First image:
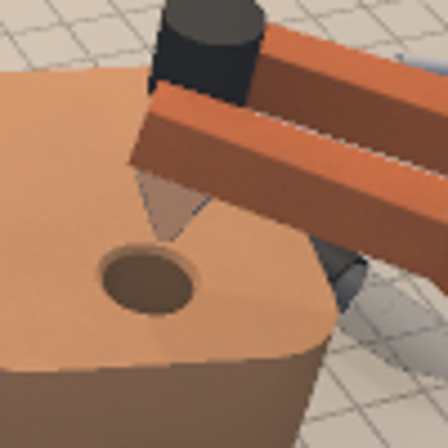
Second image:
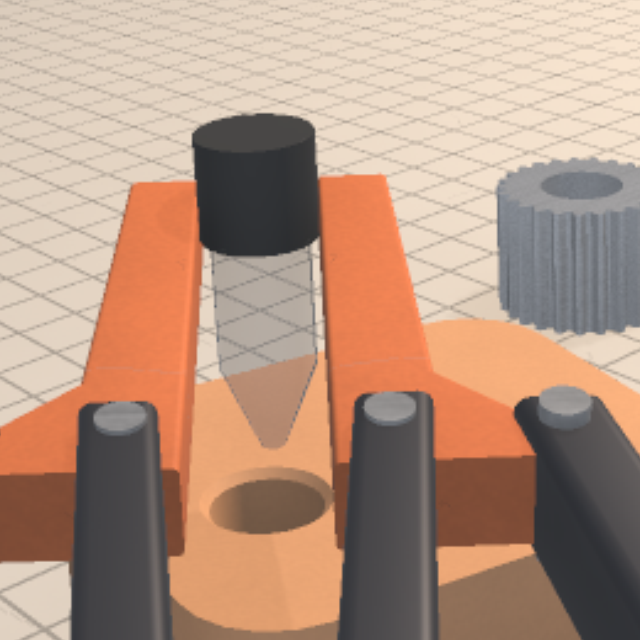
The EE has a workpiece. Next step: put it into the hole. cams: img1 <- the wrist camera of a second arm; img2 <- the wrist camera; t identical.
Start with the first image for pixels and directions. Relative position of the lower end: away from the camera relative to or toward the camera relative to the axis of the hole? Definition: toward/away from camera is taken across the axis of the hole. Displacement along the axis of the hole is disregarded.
Away

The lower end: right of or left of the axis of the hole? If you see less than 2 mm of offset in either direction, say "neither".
neither
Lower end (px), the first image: (164, 236)
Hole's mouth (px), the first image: (149, 278)
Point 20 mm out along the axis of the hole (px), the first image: (173, 171)
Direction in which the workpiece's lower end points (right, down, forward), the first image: [-0.03, 0.69, 0.72]
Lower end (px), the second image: (273, 443)
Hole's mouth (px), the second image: (266, 499)
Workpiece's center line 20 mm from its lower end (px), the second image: (262, 281)
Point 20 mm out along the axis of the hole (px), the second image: (256, 340)
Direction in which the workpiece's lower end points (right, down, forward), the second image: [0.05, 0.95, 0.30]
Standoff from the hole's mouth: 0.75 cm
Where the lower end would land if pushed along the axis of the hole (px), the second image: (277, 501)
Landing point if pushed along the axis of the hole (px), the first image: (155, 274)

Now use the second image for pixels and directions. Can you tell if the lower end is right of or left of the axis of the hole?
Right

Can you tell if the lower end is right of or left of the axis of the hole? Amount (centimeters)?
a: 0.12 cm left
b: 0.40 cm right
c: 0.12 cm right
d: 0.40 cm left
c
